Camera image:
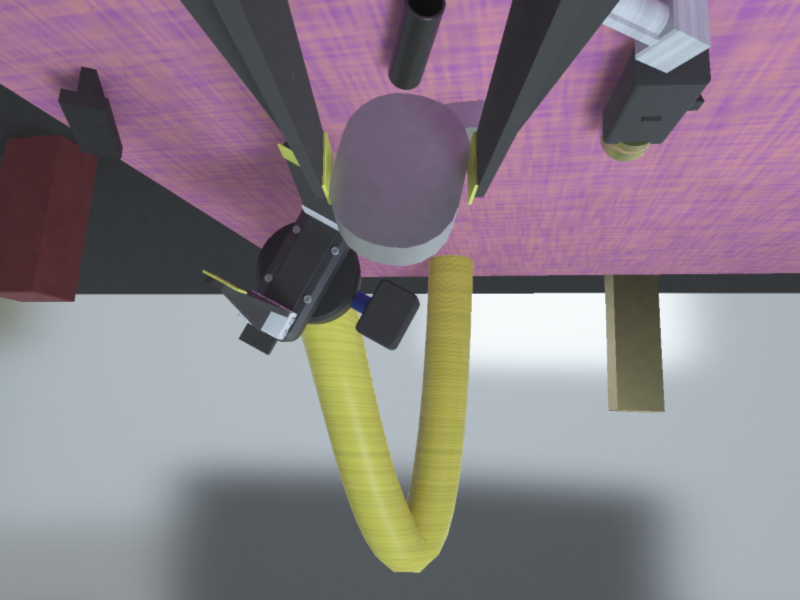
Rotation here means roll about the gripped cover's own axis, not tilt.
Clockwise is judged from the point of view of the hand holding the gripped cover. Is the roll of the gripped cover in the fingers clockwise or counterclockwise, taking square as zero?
Clockwise
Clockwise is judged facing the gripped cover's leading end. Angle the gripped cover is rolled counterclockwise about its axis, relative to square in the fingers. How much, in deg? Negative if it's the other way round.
+13.0
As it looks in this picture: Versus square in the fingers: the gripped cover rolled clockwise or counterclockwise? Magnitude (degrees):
Clockwise, 13.0°
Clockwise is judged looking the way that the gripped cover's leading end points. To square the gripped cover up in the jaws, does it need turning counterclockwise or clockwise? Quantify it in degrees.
Counterclockwise, 13.0°
